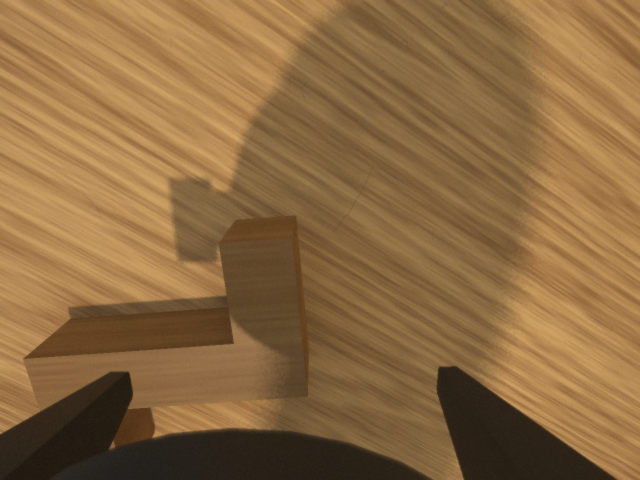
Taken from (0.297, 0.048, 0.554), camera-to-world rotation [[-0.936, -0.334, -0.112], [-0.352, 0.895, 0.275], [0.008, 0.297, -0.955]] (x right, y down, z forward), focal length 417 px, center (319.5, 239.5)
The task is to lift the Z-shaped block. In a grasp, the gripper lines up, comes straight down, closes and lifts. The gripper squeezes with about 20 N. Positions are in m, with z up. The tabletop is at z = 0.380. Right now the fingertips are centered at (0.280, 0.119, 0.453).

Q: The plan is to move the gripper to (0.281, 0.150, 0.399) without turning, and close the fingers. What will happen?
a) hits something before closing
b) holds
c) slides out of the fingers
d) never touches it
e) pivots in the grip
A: a

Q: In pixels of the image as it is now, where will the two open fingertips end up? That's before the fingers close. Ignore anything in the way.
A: (165, 360) and (368, 357)

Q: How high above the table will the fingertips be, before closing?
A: 0.019 m
